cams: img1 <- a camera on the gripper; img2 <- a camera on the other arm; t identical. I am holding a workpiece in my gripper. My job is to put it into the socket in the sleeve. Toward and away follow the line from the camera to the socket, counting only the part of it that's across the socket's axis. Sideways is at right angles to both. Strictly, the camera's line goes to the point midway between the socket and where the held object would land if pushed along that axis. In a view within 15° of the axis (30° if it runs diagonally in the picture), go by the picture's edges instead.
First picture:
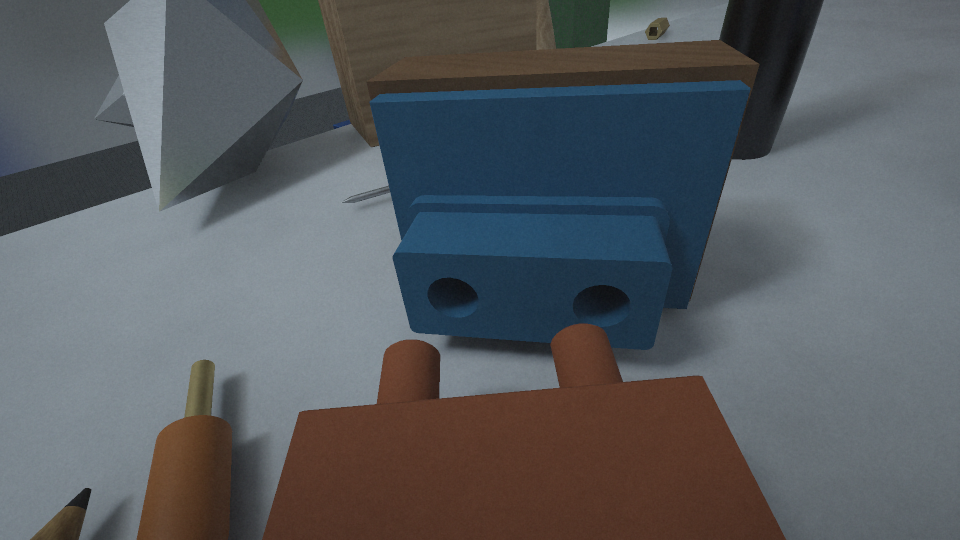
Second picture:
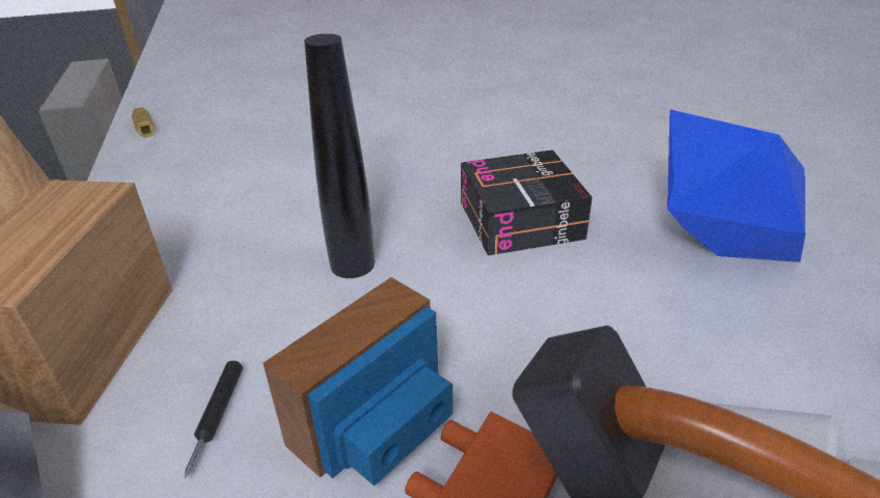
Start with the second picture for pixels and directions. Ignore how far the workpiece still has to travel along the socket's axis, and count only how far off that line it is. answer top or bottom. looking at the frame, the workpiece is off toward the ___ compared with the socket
bottom
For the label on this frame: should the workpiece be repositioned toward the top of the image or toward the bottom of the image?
Top
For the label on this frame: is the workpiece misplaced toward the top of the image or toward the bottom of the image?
Bottom
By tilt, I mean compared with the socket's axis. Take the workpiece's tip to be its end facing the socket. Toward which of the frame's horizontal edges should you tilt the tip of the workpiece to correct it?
Toward the top edge
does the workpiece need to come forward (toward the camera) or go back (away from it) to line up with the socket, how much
back, 2 mm
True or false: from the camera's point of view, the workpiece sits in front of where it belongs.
True
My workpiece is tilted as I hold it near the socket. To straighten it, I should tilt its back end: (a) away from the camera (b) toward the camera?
b
